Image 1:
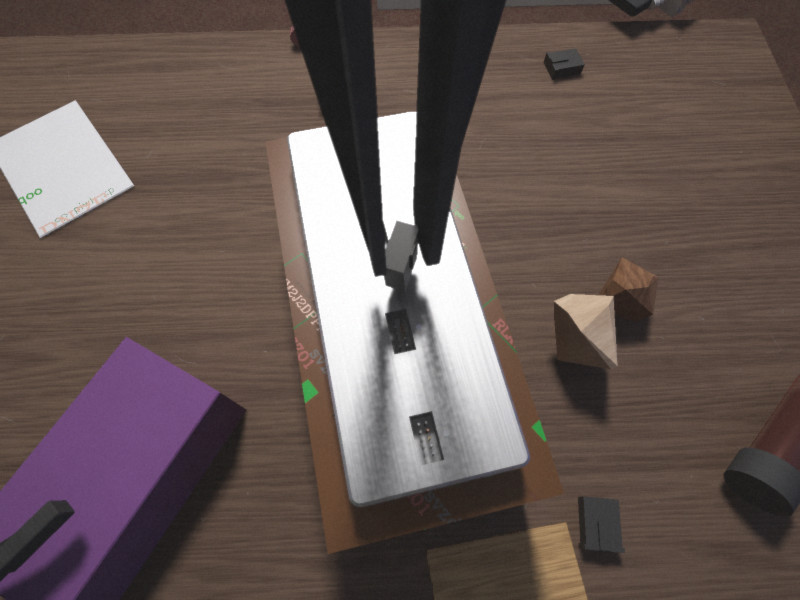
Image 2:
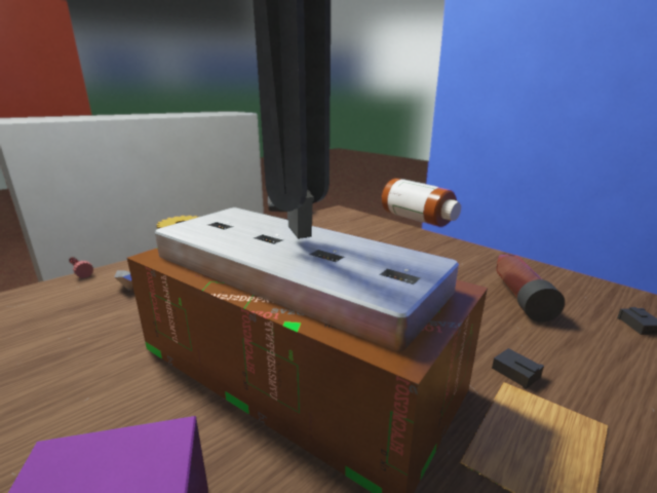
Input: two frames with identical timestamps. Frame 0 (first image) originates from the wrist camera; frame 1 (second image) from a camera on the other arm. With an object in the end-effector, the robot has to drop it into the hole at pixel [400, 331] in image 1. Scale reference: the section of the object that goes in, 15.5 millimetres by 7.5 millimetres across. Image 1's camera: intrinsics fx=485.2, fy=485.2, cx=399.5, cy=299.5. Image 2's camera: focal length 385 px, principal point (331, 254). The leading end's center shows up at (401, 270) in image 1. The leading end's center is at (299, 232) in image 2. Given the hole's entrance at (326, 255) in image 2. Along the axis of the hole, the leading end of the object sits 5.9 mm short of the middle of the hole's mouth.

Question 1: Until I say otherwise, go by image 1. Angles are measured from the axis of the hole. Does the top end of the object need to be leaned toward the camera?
No
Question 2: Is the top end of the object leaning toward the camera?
Yes
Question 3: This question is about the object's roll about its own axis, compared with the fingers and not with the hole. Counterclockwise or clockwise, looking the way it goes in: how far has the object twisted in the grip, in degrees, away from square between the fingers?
clockwise, 31 degrees
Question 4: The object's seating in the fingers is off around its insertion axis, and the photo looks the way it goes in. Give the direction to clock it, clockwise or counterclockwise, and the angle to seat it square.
counterclockwise, 31°
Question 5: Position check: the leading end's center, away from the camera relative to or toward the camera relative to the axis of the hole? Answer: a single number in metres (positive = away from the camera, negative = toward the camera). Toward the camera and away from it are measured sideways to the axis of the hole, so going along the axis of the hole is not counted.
0.021
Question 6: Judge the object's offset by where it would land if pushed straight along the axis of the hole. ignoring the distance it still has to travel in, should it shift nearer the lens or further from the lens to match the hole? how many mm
nearer the lens, 21 mm
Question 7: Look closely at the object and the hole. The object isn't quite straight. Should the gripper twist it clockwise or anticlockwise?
anticlockwise
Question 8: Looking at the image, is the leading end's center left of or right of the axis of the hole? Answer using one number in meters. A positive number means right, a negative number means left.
0.000
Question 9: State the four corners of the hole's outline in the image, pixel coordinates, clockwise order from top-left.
(384, 313), (406, 308), (416, 349), (394, 354)
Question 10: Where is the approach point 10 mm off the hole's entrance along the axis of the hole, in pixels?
(400, 321)
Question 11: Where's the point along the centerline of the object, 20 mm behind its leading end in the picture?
(399, 247)
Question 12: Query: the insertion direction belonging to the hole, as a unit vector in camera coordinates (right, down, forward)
[0.00, 0.40, 0.92]
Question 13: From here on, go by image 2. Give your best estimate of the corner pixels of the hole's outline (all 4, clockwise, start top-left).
(308, 254), (318, 249), (345, 256), (335, 262)
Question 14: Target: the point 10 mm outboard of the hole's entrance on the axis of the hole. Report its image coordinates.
(326, 235)
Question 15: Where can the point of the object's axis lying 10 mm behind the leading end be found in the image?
(299, 213)
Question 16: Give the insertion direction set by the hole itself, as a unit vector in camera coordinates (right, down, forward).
[-0.01, 0.92, 0.39]
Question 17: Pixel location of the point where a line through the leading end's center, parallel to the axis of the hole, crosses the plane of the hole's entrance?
(299, 243)
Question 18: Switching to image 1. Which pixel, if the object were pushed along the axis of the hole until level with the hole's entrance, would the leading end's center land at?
(401, 277)
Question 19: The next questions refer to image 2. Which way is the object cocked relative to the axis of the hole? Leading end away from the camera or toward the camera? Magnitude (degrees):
away, 5°
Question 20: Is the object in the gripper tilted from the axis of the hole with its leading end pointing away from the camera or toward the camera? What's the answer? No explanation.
away
